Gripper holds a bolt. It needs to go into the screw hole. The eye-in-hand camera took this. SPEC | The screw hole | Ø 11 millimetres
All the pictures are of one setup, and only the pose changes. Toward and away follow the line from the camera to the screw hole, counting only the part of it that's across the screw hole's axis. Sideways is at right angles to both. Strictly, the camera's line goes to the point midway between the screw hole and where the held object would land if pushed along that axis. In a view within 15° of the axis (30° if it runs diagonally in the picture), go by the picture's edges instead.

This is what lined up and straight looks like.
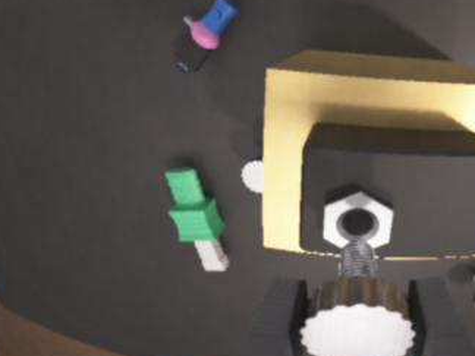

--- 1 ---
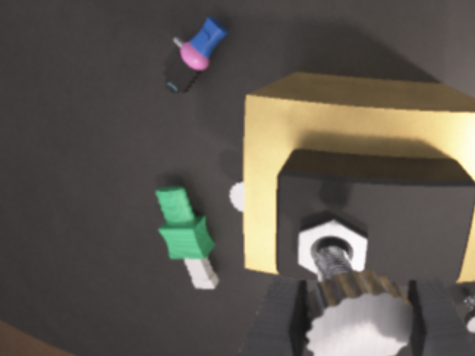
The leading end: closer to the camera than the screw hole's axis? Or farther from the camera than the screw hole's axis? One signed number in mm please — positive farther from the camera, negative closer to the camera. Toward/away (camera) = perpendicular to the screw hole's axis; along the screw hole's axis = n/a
-6.0
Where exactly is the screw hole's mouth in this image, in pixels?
[331, 252]
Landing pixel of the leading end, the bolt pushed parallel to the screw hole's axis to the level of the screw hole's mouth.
[332, 238]

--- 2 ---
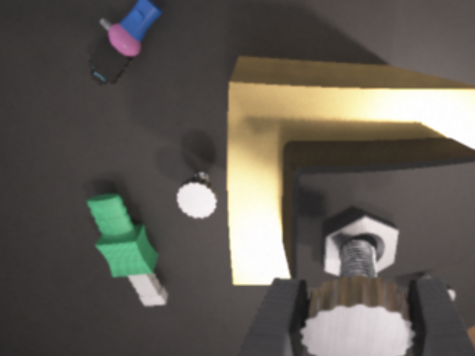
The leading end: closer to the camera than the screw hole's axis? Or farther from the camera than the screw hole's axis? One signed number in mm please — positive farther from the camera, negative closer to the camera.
-2.0
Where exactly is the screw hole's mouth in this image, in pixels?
[362, 252]
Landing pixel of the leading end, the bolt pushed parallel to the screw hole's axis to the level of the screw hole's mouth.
[356, 249]

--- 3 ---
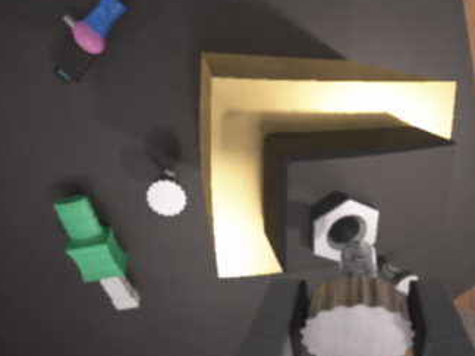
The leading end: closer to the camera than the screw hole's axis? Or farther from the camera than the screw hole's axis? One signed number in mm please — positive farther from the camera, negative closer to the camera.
-1.8
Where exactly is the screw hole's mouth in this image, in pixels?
[347, 233]
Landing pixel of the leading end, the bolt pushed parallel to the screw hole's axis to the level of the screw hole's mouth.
[340, 233]

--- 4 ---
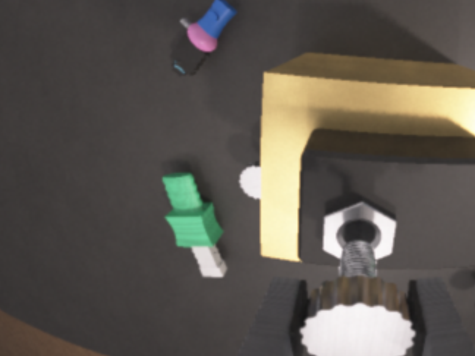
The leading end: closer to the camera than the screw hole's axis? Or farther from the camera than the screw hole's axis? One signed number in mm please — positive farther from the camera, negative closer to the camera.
-0.3
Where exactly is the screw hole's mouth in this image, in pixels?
[358, 236]
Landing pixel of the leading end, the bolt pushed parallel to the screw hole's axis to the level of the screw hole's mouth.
[358, 236]

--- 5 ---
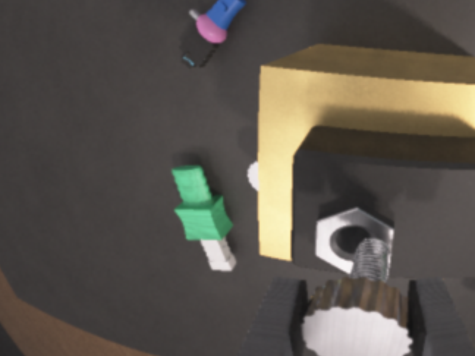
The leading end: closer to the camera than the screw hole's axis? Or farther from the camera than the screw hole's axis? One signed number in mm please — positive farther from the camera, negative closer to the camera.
0.5
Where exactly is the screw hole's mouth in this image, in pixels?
[353, 244]
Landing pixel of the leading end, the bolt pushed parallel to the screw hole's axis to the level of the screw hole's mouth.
[374, 247]

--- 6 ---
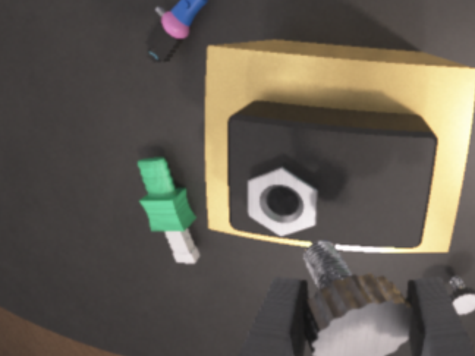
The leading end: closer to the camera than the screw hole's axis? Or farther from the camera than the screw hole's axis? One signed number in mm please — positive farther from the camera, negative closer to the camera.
4.8
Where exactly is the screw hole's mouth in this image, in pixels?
[281, 204]
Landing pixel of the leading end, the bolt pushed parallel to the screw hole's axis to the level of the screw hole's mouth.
[323, 229]

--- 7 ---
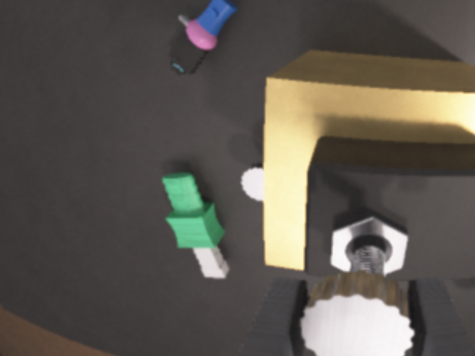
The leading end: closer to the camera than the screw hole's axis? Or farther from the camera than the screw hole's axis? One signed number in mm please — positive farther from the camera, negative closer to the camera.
0.1
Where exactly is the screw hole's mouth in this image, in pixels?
[368, 251]
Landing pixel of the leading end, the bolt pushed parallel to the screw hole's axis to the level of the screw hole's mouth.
[368, 251]
